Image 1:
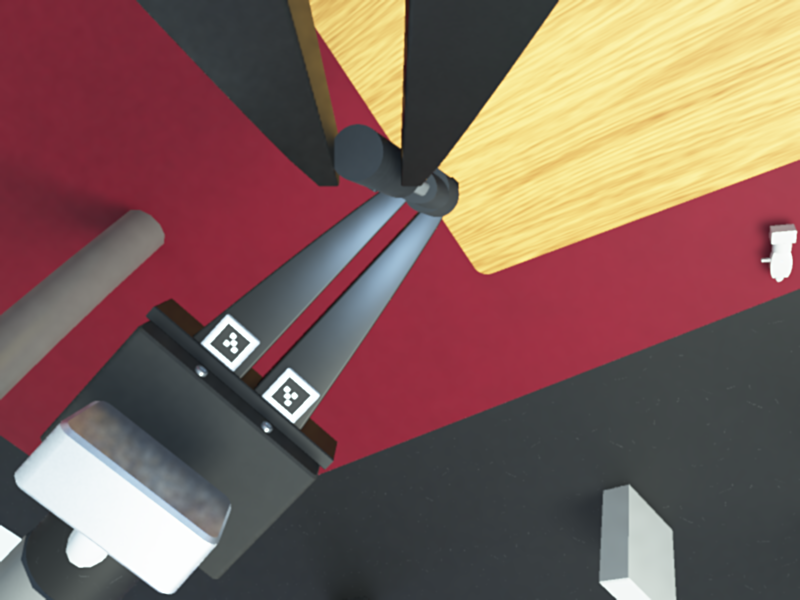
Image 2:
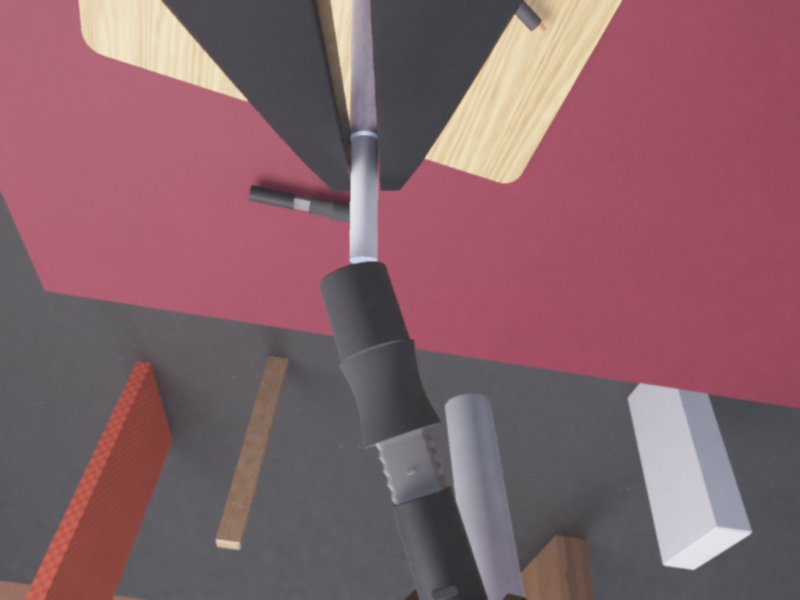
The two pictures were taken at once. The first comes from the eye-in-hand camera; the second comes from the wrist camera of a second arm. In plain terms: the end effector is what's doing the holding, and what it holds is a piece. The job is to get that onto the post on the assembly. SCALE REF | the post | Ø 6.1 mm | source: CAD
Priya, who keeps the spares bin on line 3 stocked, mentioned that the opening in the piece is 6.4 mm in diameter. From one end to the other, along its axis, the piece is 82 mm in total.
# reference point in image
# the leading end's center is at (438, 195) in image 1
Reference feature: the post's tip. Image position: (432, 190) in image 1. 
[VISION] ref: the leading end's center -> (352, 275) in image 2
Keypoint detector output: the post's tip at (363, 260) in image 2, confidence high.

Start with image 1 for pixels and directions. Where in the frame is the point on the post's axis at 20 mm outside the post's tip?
(434, 193)
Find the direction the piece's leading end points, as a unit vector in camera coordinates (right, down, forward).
[0.28, -0.05, 0.96]
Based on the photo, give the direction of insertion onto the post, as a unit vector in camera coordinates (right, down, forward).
[0.02, -0.23, 0.97]
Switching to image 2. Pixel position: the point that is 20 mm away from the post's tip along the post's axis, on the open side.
(362, 351)
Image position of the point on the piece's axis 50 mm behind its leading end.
(424, 505)
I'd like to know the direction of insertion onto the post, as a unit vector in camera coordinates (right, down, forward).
[0.00, -0.98, 0.22]
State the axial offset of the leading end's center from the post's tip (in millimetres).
3.4 mm
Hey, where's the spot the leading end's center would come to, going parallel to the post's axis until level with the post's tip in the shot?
(352, 260)
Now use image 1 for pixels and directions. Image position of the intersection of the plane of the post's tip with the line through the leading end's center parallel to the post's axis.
(437, 194)
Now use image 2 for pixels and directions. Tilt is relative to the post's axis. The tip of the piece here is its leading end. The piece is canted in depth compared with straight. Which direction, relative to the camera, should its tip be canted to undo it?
Toward the camera
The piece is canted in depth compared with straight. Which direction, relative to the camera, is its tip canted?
Away from the camera
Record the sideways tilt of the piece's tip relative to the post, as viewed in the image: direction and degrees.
Left, 17°
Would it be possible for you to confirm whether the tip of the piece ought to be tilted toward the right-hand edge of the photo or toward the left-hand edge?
It ought to be tilted toward the right-hand edge.
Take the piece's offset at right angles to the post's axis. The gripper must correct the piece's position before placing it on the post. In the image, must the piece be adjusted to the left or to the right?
To the right
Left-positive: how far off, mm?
2.4 mm
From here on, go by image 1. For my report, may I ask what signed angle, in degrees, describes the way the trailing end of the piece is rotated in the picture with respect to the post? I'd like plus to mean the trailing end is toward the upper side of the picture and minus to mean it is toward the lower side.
+9°
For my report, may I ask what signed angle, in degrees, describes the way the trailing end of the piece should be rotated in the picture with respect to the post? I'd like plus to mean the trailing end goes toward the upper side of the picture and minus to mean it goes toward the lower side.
-9°
